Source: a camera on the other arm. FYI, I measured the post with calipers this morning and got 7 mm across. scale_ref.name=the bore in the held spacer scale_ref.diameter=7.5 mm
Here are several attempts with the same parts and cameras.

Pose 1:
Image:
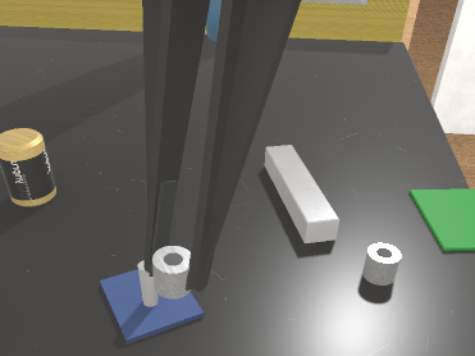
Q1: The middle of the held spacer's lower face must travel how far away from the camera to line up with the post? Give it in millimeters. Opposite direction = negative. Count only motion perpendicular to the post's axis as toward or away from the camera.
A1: 18.5
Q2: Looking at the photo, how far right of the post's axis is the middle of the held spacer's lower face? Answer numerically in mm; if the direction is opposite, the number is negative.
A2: 10.2
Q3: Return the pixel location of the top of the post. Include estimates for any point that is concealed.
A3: (145, 265)

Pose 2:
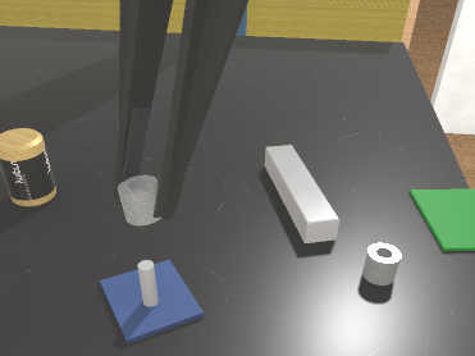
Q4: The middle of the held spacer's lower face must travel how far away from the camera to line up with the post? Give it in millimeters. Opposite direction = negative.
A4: -2.8
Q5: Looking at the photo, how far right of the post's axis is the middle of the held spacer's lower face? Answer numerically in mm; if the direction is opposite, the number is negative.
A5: 2.6
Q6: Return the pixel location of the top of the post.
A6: (145, 265)

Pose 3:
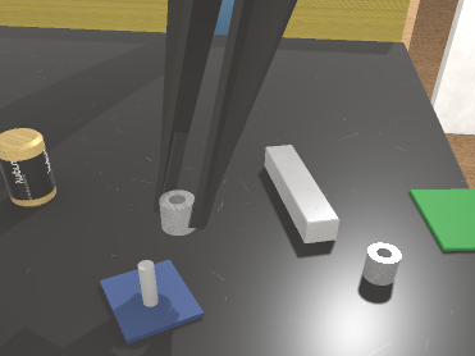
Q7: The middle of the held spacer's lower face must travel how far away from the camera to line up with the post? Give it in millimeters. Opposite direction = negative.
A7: -19.0
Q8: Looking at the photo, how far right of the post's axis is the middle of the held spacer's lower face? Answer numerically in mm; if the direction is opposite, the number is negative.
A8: 16.5
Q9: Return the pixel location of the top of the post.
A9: (145, 265)

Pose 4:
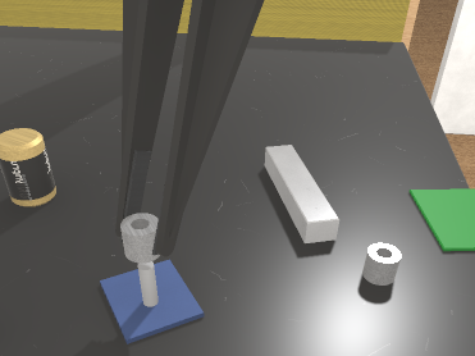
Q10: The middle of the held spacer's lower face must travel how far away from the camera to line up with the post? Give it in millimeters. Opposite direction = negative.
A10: 0.0
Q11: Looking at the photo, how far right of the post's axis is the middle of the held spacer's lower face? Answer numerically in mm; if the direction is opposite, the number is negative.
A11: 0.0
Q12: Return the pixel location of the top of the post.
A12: (145, 265)

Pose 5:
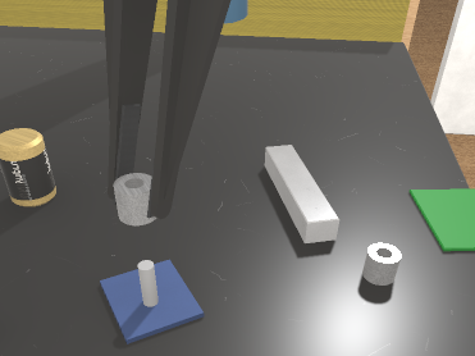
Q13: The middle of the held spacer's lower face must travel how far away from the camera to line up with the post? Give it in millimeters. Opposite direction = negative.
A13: 0.0
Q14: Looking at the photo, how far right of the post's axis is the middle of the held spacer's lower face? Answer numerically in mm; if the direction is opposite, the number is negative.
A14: 0.0
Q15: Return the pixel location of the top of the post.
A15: (145, 265)

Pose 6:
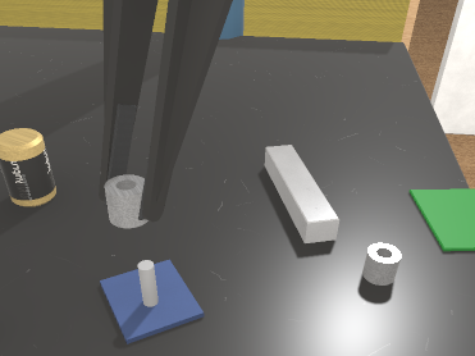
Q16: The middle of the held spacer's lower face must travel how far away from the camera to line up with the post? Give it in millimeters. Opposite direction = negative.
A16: 3.6
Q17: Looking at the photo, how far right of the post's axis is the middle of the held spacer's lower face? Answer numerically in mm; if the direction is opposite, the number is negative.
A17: -3.5
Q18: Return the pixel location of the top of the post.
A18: (145, 265)

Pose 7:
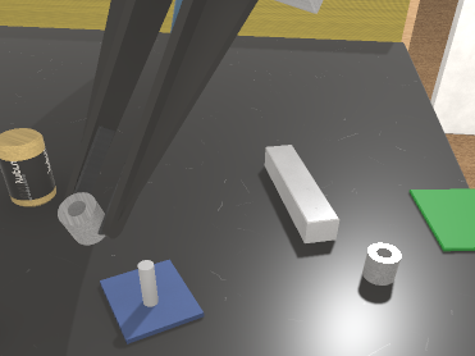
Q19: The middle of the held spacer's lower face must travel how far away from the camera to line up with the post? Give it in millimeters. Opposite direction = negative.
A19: -6.8
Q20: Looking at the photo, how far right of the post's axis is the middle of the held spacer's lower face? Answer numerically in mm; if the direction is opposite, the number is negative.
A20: -19.2
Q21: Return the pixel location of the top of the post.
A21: (145, 265)

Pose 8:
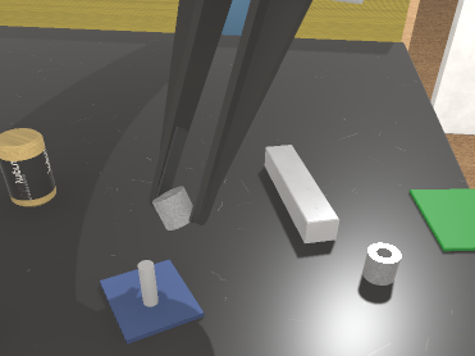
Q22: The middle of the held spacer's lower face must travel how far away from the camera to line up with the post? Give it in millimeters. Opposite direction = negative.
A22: -20.1
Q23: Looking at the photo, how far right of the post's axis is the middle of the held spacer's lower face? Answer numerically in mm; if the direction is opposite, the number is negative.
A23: 18.1
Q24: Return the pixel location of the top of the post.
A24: (145, 265)
